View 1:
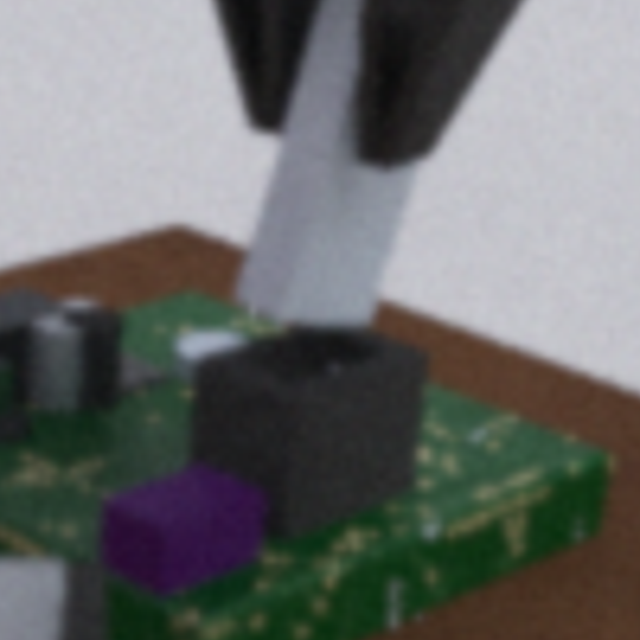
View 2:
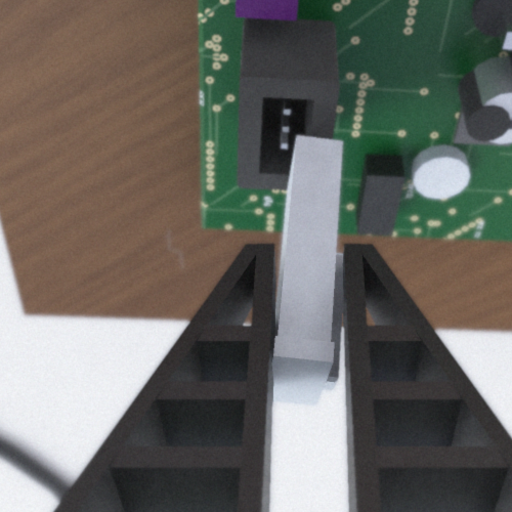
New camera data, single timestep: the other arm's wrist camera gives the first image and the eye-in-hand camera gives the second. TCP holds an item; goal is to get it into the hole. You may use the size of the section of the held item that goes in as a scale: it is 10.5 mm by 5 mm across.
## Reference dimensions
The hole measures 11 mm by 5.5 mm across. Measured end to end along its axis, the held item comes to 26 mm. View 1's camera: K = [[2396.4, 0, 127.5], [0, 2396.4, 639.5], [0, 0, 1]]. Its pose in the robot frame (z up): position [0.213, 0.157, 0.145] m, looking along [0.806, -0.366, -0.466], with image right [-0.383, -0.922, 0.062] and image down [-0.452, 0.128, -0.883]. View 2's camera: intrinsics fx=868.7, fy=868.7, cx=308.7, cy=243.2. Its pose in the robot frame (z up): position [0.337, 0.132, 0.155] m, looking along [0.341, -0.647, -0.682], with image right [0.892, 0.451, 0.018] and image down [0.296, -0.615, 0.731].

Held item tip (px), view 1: x=301, y=314
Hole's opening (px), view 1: x=314, y=356
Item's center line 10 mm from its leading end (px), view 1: x=340, y=189
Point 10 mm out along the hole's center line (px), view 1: x=327, y=229
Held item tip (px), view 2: x=314, y=164
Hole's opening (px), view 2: x=285, y=138
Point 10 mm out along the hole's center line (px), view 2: x=285, y=200
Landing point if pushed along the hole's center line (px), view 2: x=313, y=153
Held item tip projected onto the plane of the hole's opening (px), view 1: x=299, y=337
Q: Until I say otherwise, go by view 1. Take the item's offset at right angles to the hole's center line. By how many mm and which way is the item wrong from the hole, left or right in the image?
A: 1.3 mm left
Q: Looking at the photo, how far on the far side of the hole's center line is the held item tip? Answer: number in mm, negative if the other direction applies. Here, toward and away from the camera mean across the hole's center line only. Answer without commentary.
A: 3.7
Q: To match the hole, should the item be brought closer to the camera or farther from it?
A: Closer
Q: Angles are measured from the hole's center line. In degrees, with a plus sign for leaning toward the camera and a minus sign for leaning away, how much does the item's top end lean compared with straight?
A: -8°
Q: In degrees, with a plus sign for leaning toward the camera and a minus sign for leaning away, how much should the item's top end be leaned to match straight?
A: +8°
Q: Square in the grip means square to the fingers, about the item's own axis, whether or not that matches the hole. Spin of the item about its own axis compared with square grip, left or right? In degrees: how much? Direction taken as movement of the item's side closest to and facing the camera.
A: Left, 7°
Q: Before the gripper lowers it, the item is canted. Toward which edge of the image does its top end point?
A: Right
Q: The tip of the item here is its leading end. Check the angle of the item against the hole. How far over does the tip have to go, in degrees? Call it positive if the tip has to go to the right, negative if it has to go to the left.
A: +11°
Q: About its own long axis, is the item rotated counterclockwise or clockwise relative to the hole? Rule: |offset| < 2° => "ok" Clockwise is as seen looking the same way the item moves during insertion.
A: Clockwise
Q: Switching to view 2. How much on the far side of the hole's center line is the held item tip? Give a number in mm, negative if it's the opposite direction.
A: 2.3
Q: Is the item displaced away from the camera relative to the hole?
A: Yes
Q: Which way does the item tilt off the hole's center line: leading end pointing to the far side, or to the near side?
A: Near side
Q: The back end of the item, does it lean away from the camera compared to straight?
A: Yes
